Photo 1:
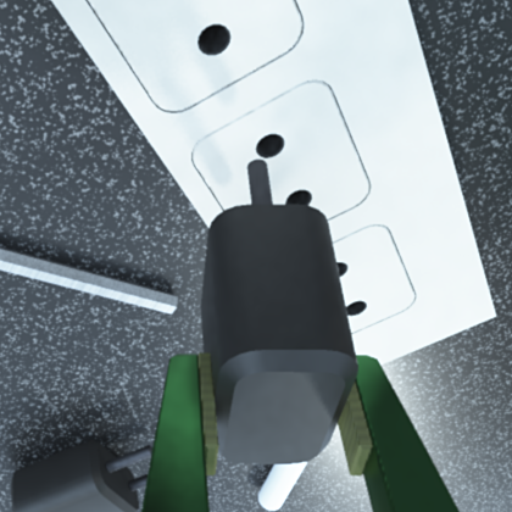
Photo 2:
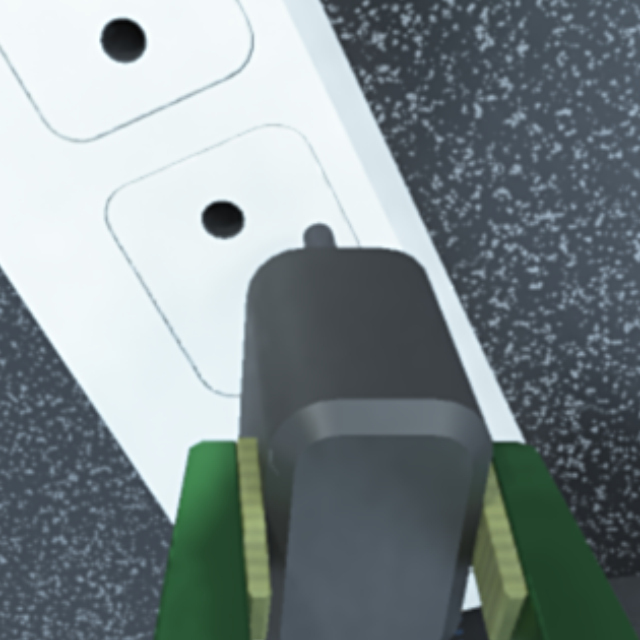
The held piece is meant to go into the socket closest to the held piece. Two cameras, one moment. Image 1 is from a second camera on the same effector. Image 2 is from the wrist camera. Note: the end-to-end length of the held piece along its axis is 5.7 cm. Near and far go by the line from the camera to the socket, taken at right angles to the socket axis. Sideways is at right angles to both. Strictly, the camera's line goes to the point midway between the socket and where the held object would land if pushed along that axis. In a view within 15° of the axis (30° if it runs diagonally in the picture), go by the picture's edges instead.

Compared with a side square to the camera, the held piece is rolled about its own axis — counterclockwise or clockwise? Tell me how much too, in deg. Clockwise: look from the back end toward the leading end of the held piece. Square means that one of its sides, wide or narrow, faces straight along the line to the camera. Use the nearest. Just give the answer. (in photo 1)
12° clockwise
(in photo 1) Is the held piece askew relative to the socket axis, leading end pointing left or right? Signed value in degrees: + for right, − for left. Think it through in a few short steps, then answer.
Leading end at [251, 198]
50 mm back along its center line: [275, 386]
If it were straight, that would be at [319, 376]
The difference has a component of 45.2 px left
At about 5.55 px/mm, that's 45.2 / 5.55 = 8.1 mm
Its back end leans asin(8.1 / 50) = 9° that way, so its leading end points right
So: +9
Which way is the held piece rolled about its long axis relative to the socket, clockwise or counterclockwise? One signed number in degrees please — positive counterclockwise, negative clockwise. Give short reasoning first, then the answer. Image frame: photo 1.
Across its leading end, its midline runs from [242, 198] to [261, 198]
Matched to the socket, that would run from [243, 201] to [260, 195]
So it's rolled about 29° clockwise
So: -29
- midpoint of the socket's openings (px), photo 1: [285, 174]
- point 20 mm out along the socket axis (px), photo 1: [310, 233]
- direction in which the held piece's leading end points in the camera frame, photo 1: [0.00, -0.80, 0.60]
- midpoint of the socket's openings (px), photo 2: [251, 271]
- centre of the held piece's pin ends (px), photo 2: [312, 294]
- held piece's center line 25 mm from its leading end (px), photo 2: [334, 389]
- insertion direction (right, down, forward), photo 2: [0.16, -0.59, 0.79]
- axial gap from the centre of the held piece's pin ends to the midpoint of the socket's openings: 6.3 mm
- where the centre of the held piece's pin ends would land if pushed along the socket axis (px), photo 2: [314, 272]
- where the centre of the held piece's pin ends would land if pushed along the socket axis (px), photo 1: [245, 180]
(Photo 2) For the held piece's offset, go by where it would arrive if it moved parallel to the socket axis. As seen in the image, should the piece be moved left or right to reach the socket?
Left
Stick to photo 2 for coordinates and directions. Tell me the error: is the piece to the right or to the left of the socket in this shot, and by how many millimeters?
To the right, 9.3 millimeters
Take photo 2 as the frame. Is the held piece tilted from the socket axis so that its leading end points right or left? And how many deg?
9° left
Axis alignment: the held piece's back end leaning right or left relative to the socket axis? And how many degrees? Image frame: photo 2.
9° right
